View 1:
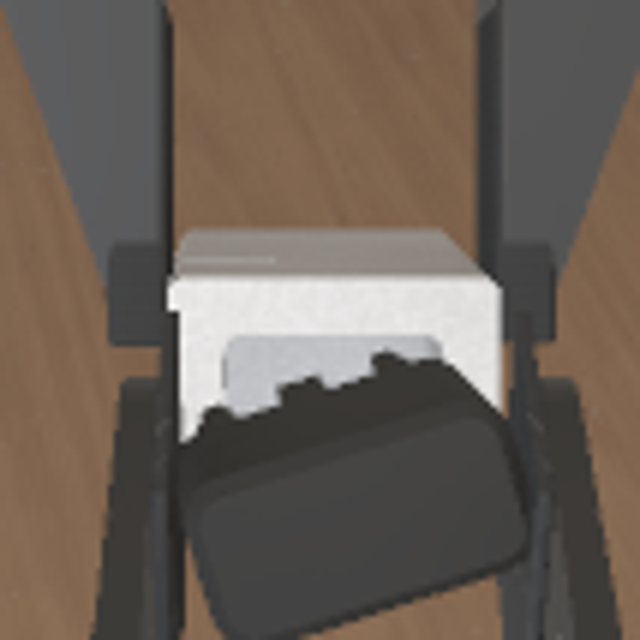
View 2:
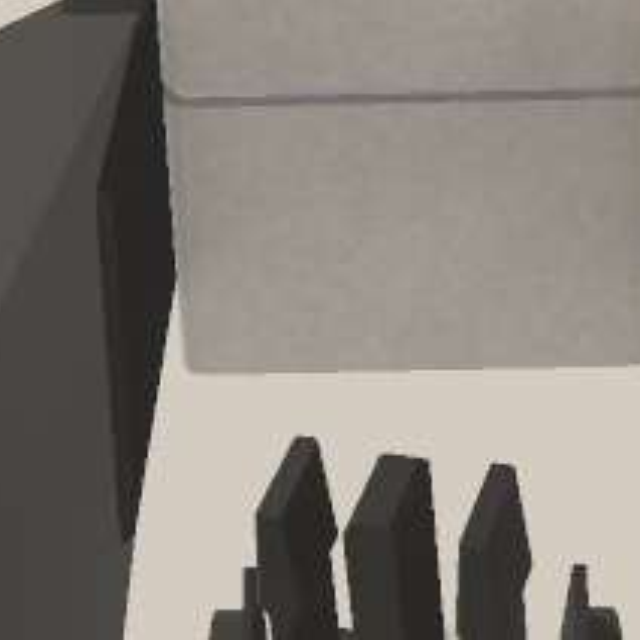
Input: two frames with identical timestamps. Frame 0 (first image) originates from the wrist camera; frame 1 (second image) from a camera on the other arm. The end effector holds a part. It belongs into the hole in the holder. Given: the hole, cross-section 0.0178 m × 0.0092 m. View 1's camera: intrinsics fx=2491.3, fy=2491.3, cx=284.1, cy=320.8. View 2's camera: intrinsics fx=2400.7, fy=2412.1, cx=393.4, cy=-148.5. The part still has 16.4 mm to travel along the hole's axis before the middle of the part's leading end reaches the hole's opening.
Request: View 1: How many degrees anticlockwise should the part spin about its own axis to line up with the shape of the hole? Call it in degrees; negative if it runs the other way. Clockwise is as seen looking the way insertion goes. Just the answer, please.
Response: -17

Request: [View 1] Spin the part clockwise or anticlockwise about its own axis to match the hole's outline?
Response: clockwise

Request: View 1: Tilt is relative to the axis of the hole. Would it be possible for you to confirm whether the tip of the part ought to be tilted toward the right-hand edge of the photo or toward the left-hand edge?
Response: It ought to be tilted toward the right-hand edge.

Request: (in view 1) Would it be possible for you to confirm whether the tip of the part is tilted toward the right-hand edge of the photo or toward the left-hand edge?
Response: It is tilted toward the left-hand edge.

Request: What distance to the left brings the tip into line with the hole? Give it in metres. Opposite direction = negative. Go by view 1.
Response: -0.002

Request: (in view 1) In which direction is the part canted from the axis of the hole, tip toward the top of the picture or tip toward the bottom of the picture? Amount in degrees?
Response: 0°

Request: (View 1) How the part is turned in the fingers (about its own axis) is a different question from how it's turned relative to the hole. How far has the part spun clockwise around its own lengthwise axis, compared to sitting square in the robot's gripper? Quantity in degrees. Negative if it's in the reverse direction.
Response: -17

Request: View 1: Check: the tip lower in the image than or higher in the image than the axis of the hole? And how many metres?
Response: lower, 0.001 m
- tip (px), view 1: [312, 429]
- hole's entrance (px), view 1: [333, 390]
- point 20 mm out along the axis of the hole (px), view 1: [343, 430]
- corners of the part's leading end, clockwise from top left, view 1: [200, 410], [391, 348], [422, 448], [232, 510]
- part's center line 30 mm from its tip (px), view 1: [352, 506]
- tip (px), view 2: [386, 490]
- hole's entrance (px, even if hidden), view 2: [416, 276]
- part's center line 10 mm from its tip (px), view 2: [398, 613]
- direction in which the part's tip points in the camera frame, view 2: [-0.08, -0.90, -0.42]
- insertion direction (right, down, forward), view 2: [-0.02, -0.91, -0.42]
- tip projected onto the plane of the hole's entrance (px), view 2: [379, 271]
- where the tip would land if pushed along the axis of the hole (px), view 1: [306, 397]

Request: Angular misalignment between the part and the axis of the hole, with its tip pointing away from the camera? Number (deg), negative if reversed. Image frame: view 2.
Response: 0
